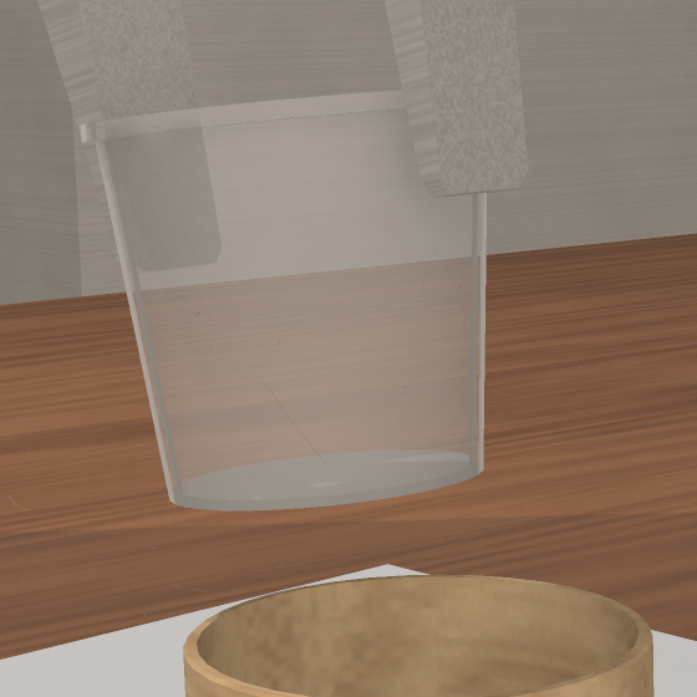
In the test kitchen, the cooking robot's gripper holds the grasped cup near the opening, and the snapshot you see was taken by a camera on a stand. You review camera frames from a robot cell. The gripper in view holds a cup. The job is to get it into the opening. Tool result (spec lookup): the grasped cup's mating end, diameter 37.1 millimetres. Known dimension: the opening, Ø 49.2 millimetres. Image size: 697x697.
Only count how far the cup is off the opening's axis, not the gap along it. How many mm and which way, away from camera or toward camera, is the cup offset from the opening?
15 mm away from the camera.

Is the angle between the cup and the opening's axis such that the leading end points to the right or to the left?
right

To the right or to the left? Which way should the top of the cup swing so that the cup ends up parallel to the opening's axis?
right

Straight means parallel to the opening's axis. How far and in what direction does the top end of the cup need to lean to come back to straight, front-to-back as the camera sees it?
3.6° toward the camera

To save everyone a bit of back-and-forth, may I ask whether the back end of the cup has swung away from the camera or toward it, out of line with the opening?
Away
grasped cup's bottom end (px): (326, 481)
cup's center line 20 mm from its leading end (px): (310, 312)
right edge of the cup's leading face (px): (483, 466)
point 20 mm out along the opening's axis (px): (412, 456)
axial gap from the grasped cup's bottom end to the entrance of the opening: 14 mm
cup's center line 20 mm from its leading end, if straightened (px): (320, 313)
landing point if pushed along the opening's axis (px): (331, 601)
